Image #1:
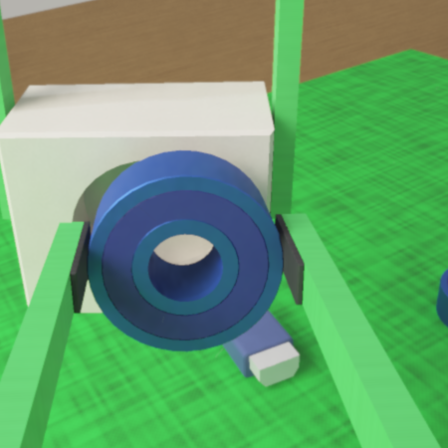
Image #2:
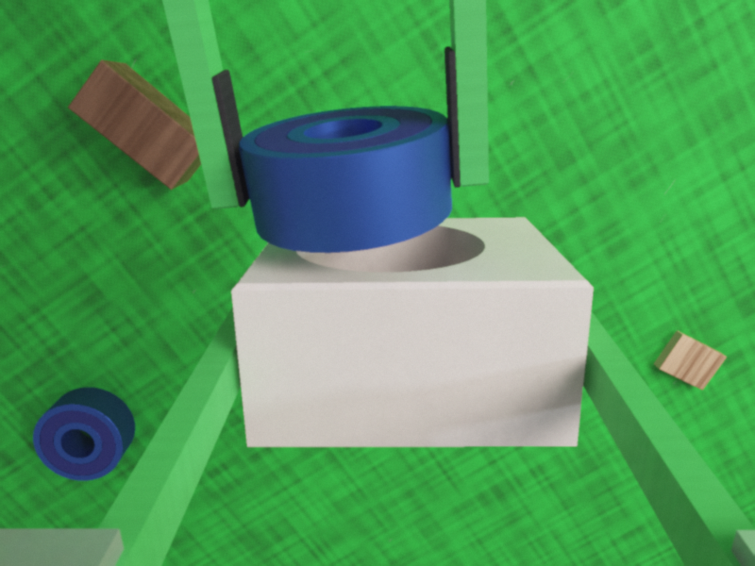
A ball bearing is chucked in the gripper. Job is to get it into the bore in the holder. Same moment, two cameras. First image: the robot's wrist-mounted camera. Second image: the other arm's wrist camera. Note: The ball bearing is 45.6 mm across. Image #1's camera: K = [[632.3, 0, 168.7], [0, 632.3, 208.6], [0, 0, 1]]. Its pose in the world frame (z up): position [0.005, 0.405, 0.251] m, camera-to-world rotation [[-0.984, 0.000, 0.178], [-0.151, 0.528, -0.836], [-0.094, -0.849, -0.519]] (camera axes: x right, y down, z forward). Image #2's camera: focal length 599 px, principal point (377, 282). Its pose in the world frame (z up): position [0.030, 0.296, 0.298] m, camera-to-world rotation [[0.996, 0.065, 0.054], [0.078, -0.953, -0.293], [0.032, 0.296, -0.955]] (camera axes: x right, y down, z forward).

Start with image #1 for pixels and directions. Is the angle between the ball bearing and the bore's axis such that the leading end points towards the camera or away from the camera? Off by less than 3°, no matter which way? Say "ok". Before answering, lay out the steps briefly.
If it were straight, the ball bearing would be seen about 33° from end-on
It's seen about 24° from end-on
Its back end leans 33 - 24 = 9° towards the camera, so its leading end points away from the camera
=> Away

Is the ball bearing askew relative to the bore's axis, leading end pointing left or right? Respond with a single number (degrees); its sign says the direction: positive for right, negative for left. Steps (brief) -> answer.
Leading end at (182, 234)
10 mm back along its center line: (183, 251)
If it were straight, that would be at (180, 256)
The difference has a component of 2.4 px right
At about 4.08 px/mm, that's 2.4 / 4.08 = 0.6 mm
Its back end leans asin(0.6 / 10) = 3° that way, so its leading end points left
=> -3

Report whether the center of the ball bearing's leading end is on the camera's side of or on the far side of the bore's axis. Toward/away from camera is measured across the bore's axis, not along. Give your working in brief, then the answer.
Image #1: leading end at (182, 234), bore at (154, 235)
Image #2: leading end at (353, 211), bore at (390, 243)
Let g be the gap along the axis, d the offset away from image #1's camera, and s the offset to the right in image #1
s ≈ 7.4 mm
In image #1 it looks -1.2 mm out along the axis: 0.54 g + 0.84 d - 0.03 s = -1.2
In image #2 it looks 7.5 mm out along the axis: 0.97 g + 0.26 d + 0.04 s = 7.5
Solving: g = 9.4 mm, d = -7.2 mm
=> Camera's side
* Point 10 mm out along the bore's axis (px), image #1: (151, 255)
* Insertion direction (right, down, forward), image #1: [0.06, -0.50, 0.86]
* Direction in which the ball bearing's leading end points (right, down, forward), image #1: [-0.02, -0.37, 0.93]
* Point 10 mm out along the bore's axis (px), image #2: (389, 203)
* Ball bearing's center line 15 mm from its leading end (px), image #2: (345, 148)
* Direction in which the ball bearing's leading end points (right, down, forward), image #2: [0.10, 0.89, 0.45]
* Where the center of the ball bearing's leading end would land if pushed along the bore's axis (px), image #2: (354, 250)
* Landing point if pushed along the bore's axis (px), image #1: (183, 216)
